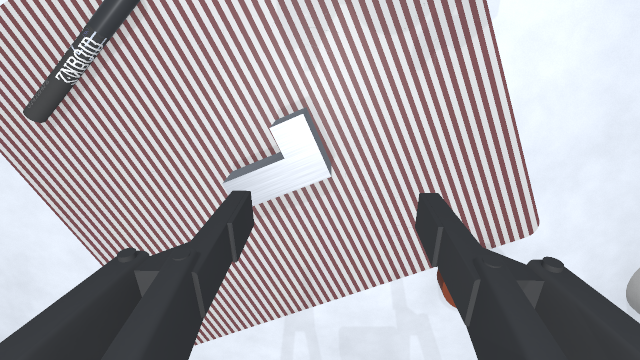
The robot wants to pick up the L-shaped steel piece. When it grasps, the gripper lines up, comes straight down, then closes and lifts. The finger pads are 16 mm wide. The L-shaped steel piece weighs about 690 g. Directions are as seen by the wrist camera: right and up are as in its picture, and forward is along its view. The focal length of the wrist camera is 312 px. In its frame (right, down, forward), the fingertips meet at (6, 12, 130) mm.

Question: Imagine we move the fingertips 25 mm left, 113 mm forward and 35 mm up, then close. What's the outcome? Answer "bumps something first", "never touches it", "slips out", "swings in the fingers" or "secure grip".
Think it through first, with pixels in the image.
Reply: Open fingertips: (251, 150) and (338, 150)
Their height above the table: 31 mm
Way in: clear.
Between the pads: nothing. They close 3 mm short of it.
Answer: never touches it
